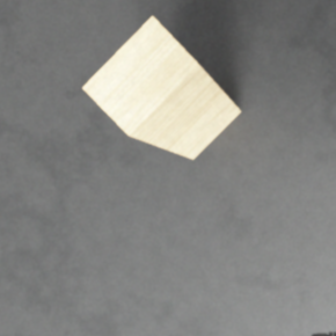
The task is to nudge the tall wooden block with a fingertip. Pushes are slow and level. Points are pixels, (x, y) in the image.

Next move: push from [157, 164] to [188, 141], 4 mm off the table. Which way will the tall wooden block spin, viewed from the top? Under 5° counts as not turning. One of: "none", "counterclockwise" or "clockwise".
counterclockwise
